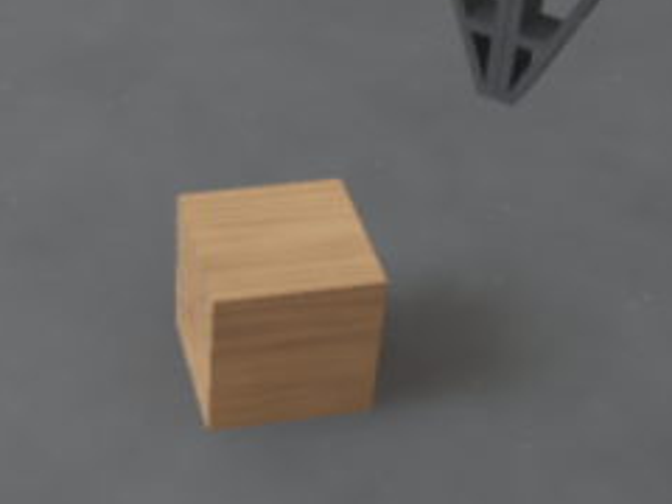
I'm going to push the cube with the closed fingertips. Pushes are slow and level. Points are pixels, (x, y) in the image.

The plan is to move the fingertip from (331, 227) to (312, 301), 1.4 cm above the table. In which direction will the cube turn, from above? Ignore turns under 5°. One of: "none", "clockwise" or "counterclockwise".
clockwise
